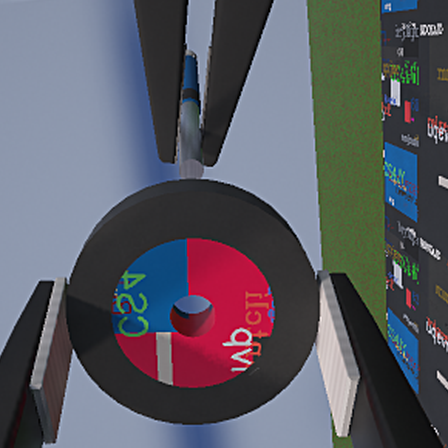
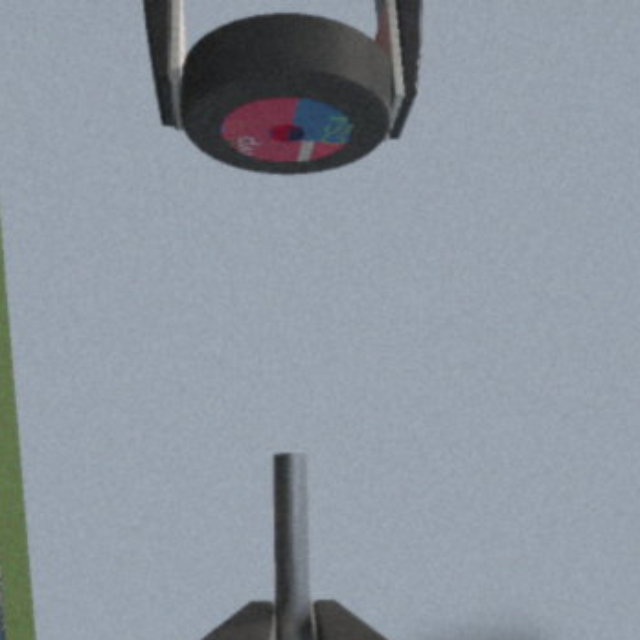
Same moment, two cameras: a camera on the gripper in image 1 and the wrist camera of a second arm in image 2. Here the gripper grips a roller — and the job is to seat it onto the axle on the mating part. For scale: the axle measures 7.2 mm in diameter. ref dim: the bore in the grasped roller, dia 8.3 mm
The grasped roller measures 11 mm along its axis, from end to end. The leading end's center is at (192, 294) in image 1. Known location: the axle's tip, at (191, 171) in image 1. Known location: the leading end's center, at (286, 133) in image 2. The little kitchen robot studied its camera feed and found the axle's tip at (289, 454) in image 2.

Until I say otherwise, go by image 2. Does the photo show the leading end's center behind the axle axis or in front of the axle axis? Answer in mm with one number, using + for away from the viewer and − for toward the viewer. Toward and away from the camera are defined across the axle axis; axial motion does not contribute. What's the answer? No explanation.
-2

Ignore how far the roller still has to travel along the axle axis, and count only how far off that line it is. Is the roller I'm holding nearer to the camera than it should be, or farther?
It's nearer than it should be.

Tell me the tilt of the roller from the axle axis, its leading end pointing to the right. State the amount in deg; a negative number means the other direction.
-1

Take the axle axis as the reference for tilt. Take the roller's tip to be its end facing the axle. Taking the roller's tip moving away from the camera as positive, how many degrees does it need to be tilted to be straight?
-9°

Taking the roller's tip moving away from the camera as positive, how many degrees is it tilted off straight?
9°

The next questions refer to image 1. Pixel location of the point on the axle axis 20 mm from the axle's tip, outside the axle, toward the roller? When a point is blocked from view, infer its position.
(192, 198)

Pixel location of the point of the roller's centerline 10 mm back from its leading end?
(192, 314)

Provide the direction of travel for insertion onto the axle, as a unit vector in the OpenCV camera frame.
[0.00, -0.52, 0.86]

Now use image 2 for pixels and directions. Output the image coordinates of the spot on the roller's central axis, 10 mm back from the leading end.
(286, 87)

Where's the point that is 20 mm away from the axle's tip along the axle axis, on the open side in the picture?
(287, 362)

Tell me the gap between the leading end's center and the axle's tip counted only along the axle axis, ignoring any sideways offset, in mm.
72 mm

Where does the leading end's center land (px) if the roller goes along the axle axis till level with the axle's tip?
(293, 453)

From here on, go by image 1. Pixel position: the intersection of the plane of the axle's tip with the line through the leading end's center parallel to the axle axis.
(189, 165)
